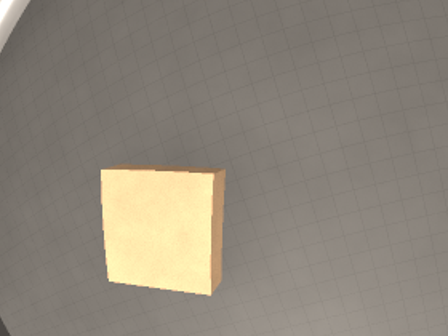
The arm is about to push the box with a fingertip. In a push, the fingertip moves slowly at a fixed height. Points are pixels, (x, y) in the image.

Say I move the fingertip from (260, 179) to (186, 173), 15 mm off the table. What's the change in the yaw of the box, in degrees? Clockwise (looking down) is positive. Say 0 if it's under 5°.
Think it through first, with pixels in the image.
In the image, it goes mostly left.
The center of mass is at (161, 226).
The push's line passes above the center of mass.
Pushing left, above the center of mass, turns it counterclockwise.
Answer: -21
